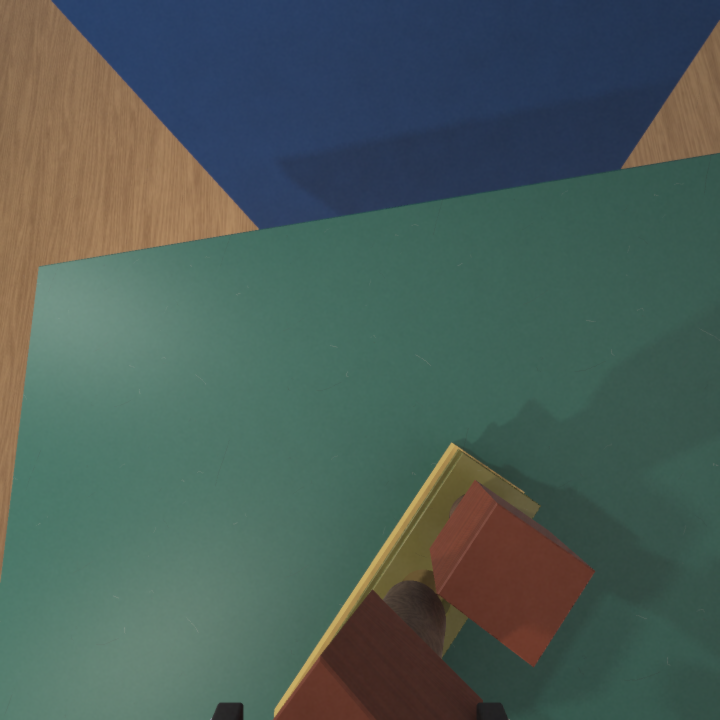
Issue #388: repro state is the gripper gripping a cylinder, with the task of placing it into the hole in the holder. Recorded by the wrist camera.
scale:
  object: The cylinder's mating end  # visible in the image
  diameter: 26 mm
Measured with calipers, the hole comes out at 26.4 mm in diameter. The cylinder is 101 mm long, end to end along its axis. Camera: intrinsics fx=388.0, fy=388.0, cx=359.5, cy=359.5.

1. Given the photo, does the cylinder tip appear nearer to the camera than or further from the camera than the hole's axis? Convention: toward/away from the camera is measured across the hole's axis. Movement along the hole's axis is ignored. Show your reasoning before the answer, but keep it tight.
Tip at (413, 616), hole at (424, 597)
Gap along the axis ≈ 38.4 mm
Pushed straight in, it lands at (411, 575)
Its miss has a component of 22.2 px nearer to the camera
Scale that way ≈ 2.15 px/mm
Offset = 22.2 / 2.15 = 10.3 mm
So: Nearer
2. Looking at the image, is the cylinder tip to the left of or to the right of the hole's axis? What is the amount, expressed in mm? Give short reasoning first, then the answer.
Tip at (413, 616), hole at (424, 597)
Gap along the axis ≈ 38.4 mm
Pushed straight in, it lands at (411, 575)
Its miss has a component of 11.6 px to the left
Scale that way ≈ 2.03 px/mm
Offset = 11.6 / 2.03 = 5.7 mm
So: 5.7 mm left
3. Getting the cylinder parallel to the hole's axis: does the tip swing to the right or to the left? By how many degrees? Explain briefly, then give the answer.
Tip at (413, 616)
50 mm back along its center line: (390, 679)
If it were straight, that would be at (416, 713)
The difference has a component of 24.3 px to the left
At about 3.61 px/mm, that's 24.3 / 3.61 = 6.7 mm
Its back end leans asin(6.7 / 50) = 8° that way, so its tip points to the right
So: 8 degrees left
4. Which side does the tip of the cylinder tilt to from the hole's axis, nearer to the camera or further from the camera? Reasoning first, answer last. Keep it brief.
Tip at (413, 616)
50 mm back along its center line: (390, 679)
If it were straight, that would be at (416, 713)
The difference has a component of 30.6 px nearer to the camera
At about 3.97 px/mm, that's 30.6 / 3.97 = 7.7 mm
Its back end leans asin(7.7 / 50) = 9° that way, so its tip points further from the camera
So: Further
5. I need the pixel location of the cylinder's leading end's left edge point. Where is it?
(381, 614)
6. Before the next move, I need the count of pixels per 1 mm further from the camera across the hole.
2.2
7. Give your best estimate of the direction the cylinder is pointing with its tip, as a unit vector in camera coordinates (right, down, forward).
[0.26, 0.26, 0.93]
